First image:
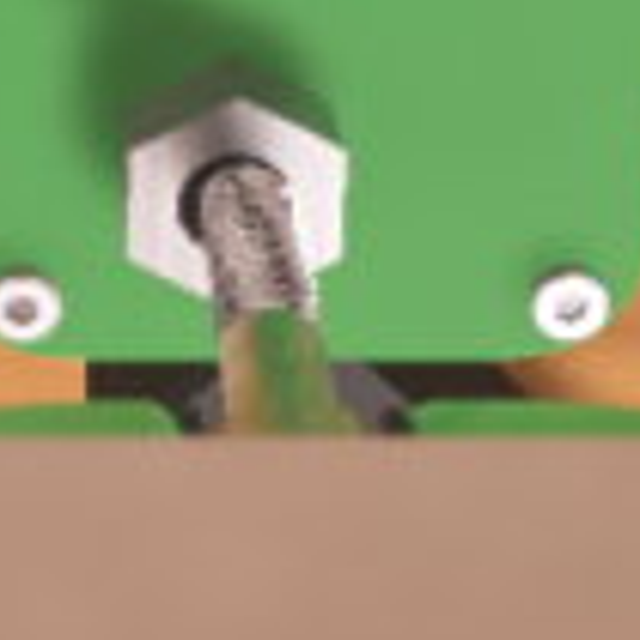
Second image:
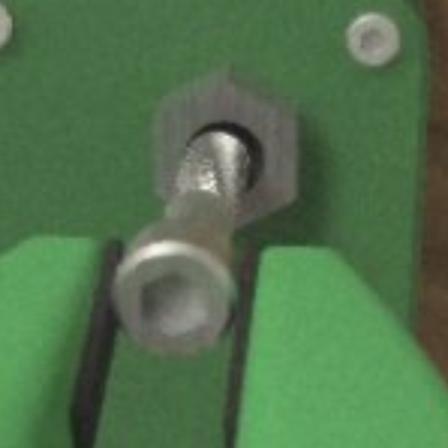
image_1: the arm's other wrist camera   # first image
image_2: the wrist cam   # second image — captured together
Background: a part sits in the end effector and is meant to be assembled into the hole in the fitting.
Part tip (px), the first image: (247, 205)
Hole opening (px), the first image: (235, 205)
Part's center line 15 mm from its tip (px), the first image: (272, 349)
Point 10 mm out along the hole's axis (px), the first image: (250, 298)
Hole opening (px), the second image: (225, 159)
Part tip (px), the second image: (217, 161)
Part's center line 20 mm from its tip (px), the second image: (191, 245)
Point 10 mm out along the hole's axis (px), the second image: (213, 198)
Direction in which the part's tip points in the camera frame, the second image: [0.00, -0.37, 0.93]
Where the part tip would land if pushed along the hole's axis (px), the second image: (217, 160)
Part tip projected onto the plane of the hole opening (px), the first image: (246, 203)
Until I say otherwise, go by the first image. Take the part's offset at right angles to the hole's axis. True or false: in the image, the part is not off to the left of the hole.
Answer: True
